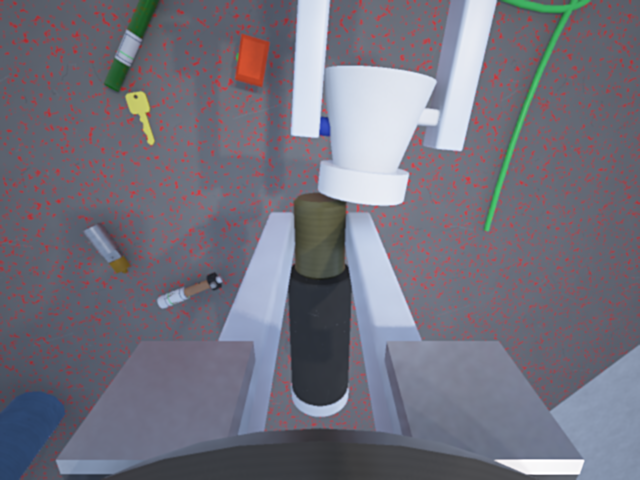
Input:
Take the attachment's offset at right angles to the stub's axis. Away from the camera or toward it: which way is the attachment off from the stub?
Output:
toward
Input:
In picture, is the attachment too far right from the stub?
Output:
Yes
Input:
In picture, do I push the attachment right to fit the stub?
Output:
No
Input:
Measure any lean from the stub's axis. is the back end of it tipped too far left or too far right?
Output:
right
